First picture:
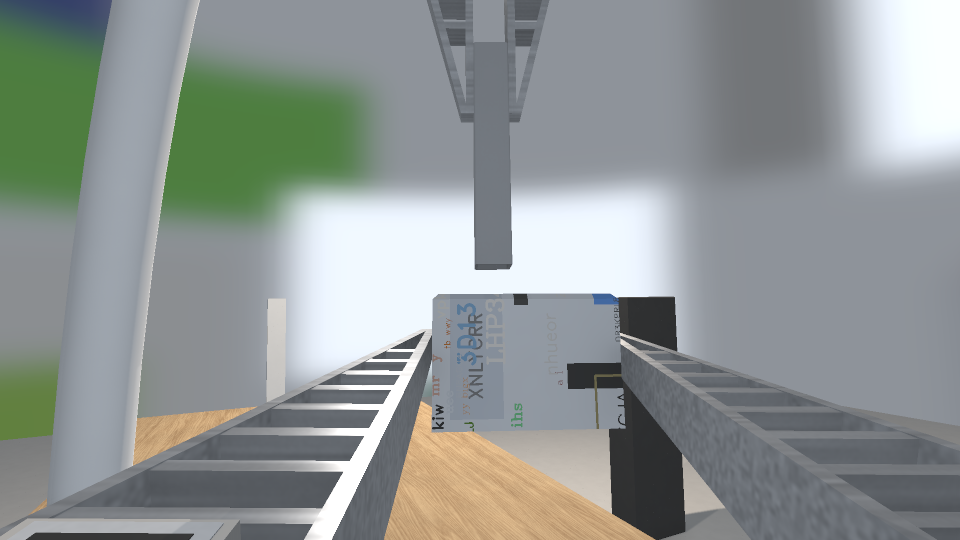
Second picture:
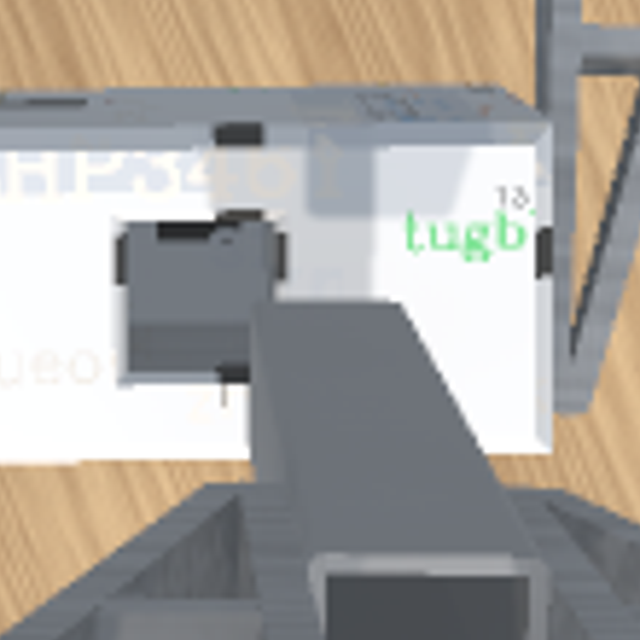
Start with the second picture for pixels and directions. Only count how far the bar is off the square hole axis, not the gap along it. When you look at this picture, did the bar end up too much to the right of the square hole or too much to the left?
right

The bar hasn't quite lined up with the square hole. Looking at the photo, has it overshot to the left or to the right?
It has overshot to the right.

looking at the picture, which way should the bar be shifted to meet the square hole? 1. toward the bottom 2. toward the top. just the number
2

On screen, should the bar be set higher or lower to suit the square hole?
higher
